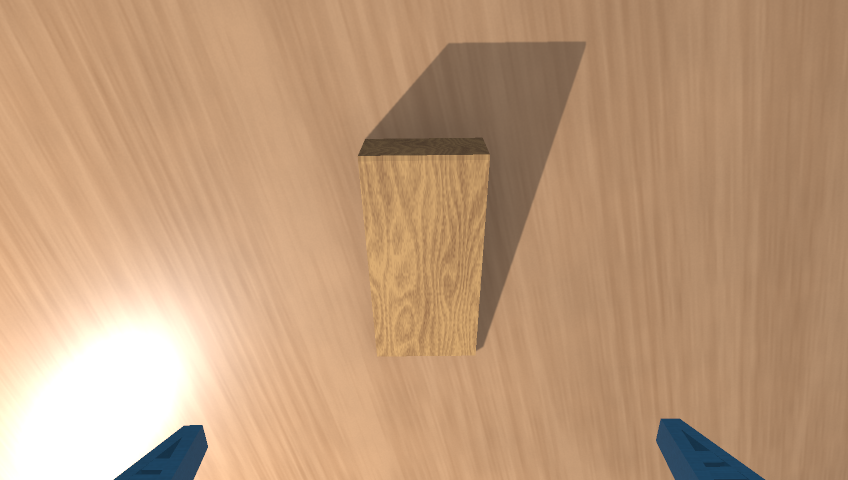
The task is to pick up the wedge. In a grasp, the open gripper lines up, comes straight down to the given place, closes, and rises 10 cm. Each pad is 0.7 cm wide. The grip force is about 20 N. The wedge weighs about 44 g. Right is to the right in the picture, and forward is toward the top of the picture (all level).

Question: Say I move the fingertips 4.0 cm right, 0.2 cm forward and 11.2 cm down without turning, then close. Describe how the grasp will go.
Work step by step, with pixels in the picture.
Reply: Open fingertips: [400, 231] and [644, 227]
Their height above the table: 0.7 cm
Way in: a finger hits the wedge at [398, 235].
Answer: A finger hits the wedge on the way in.
